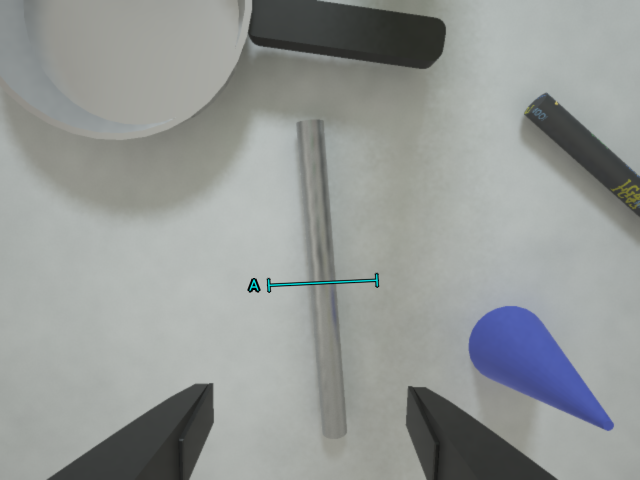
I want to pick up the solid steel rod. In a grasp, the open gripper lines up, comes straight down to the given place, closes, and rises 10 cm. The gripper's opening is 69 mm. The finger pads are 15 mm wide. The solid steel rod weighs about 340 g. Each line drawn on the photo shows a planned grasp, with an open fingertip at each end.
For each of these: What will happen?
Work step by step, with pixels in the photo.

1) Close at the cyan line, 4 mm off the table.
Open fingertips: (268, 285) and (376, 280)
Way in: clear.
The fingers overlap it by 12 mm from their tips.
Width at the pads: 16 mm
Once gripped, the pads press on it head-on.
Weight: about 340 g
Center of mass: (322, 285), 1 mm horizontally from the middle of where it's gripped
The pads can hold that.
Answer: It's held firmly, and lifts cleanly.
